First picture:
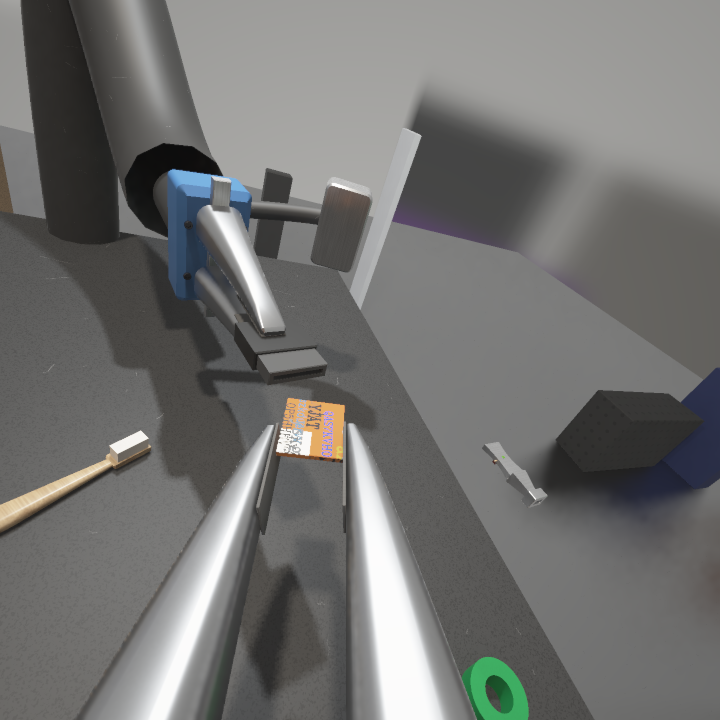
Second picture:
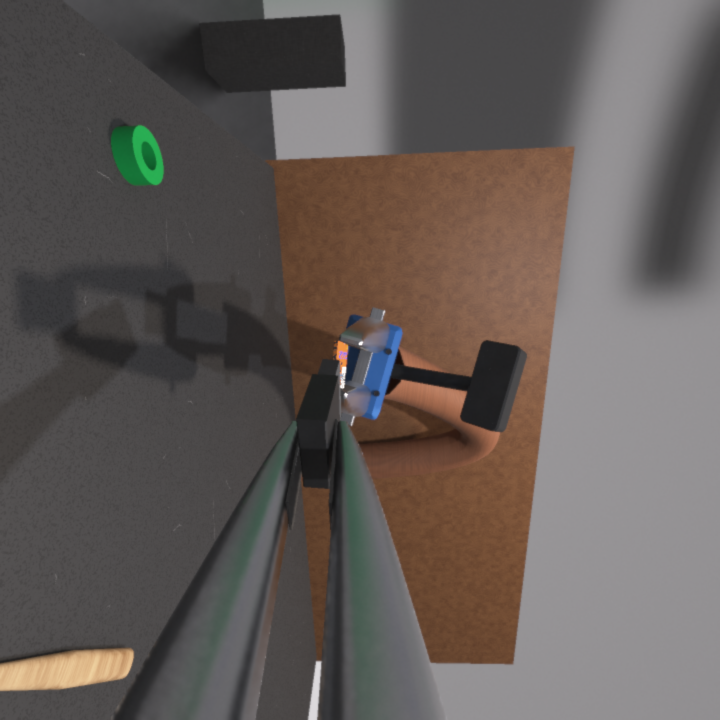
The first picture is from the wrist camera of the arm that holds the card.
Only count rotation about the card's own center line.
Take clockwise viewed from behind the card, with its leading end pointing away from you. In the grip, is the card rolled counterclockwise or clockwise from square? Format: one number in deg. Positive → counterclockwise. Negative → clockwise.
-10
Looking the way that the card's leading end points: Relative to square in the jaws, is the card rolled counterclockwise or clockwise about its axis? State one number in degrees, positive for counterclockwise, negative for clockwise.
-10
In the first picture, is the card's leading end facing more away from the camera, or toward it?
away
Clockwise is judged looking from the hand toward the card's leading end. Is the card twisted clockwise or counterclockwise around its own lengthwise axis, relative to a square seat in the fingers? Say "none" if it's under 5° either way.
clockwise
